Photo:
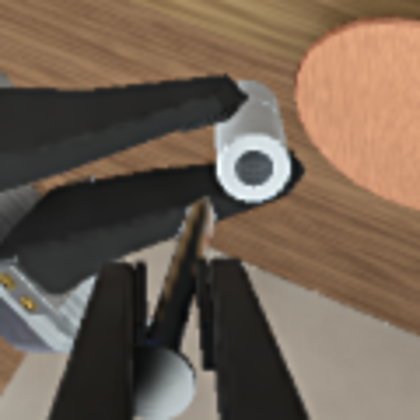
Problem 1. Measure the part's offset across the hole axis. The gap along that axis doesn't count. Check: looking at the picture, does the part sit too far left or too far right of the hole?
Too far left
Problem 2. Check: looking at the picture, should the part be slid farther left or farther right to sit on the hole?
Farther right
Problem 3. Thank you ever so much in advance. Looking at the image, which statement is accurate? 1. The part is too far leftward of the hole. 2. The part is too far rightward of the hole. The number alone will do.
1
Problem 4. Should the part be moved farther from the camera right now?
Yes
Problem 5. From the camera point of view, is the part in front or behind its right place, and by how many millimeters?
In front, 5.8 mm
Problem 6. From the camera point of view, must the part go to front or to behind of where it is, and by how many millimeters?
To behind, 5.8 mm
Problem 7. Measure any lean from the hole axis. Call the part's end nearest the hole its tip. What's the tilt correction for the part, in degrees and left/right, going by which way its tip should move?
7° left
